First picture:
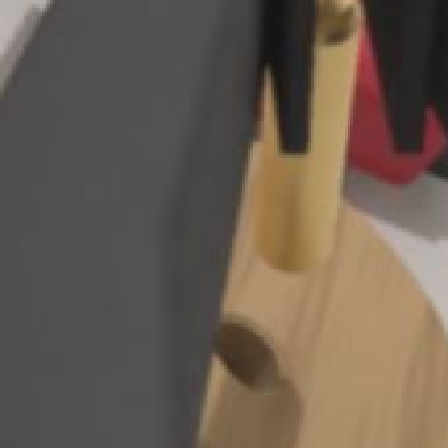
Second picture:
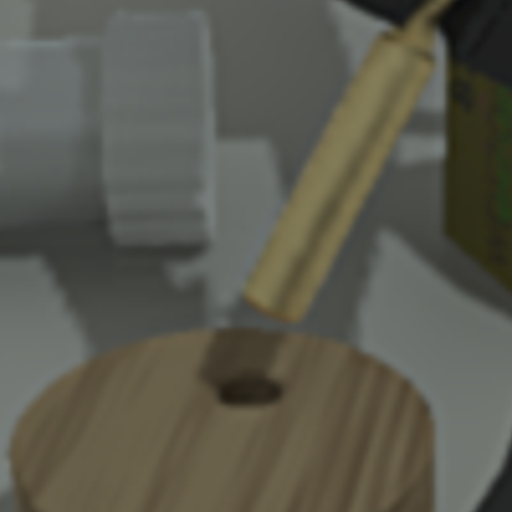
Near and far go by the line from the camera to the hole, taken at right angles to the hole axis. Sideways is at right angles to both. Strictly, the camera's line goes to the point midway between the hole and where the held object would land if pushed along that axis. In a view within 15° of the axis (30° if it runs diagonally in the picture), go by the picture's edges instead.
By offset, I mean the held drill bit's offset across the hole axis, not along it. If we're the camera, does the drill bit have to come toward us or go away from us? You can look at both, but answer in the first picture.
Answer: toward us
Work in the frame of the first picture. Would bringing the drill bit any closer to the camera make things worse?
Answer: No
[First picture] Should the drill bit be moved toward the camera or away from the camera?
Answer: toward the camera
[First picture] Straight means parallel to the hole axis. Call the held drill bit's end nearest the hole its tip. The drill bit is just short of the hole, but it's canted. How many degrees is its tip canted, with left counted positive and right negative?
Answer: -19.2°
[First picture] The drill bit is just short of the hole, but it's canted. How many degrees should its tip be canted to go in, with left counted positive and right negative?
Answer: +19.2°
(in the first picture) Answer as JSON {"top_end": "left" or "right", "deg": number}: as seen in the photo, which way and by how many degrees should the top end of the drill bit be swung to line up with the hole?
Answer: {"top_end": "right", "deg": 19.2}
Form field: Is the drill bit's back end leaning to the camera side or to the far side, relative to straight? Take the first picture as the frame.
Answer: The back end leans 27.4° to the camera side.
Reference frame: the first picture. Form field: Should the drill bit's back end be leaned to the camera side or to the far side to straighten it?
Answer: The back end should be leaned 27.4° to the far side.
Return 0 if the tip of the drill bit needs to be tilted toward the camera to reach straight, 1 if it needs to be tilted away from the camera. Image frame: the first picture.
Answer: 0
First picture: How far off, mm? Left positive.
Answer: 3.4 mm
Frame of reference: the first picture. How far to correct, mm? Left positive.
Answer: -3.4 mm
